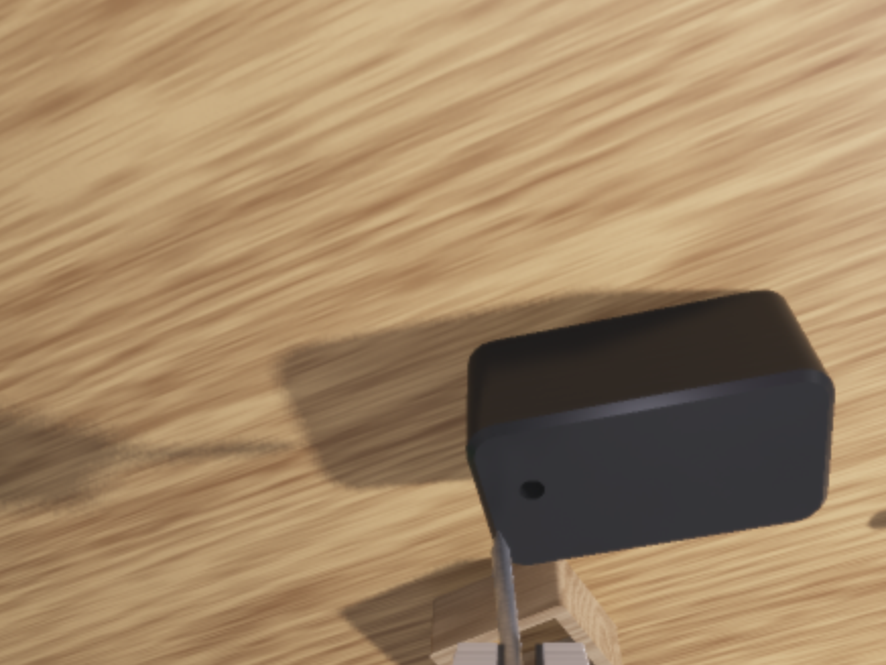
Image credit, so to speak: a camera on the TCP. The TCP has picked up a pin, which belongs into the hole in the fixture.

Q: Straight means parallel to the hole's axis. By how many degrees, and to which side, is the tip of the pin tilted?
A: 3.3° to the left
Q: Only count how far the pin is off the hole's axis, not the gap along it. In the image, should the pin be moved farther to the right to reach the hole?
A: Yes
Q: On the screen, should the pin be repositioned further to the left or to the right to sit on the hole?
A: It should be repositioned further to the right.
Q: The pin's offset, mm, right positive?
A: -7 mm
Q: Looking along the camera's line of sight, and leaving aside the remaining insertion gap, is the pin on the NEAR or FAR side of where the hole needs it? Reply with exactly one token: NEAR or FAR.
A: FAR
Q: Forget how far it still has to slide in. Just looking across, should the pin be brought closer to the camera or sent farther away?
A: closer
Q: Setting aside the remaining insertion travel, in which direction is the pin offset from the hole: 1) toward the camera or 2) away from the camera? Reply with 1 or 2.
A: 2
